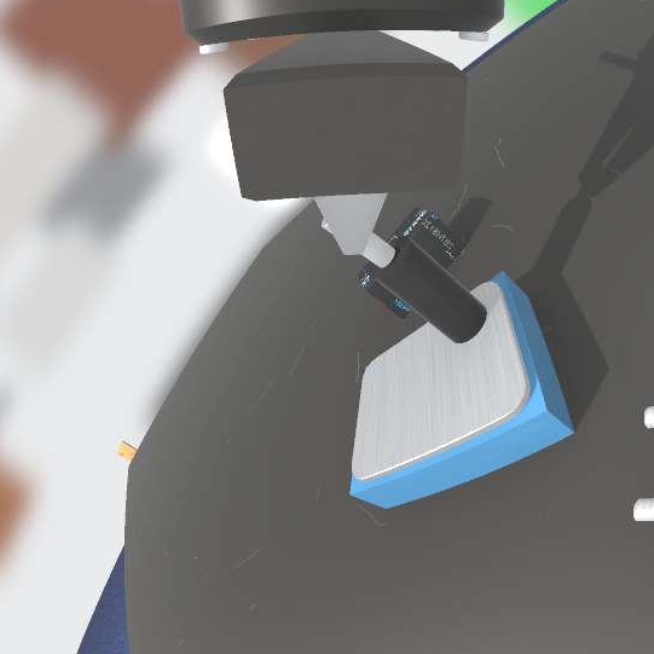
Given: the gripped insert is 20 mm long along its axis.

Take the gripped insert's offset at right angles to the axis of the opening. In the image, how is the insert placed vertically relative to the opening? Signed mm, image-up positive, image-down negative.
-1 mm

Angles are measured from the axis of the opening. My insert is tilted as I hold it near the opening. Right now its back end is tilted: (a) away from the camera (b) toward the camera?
b
